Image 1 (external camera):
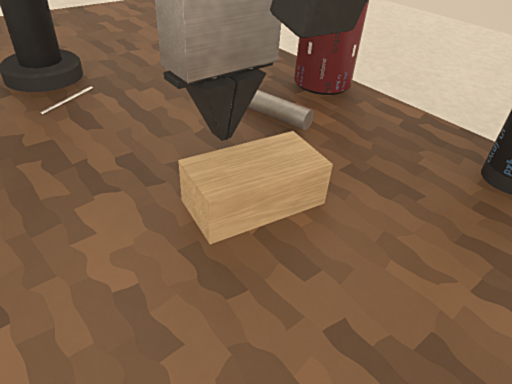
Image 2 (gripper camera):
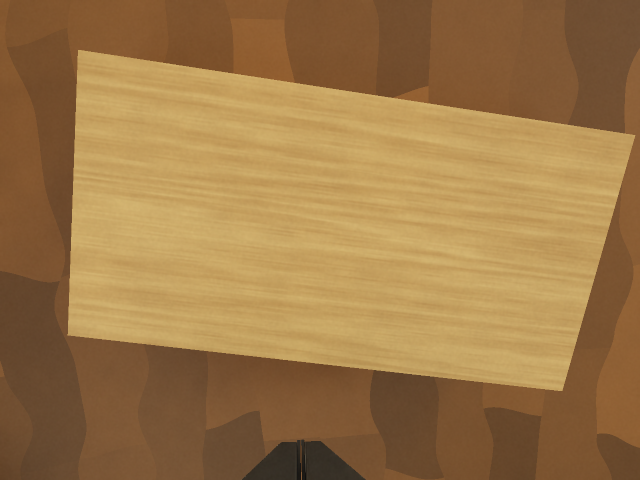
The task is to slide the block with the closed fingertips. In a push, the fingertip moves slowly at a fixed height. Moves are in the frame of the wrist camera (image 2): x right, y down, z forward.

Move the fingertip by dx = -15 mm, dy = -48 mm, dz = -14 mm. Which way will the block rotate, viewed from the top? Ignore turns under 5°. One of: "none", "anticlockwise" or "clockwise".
clockwise
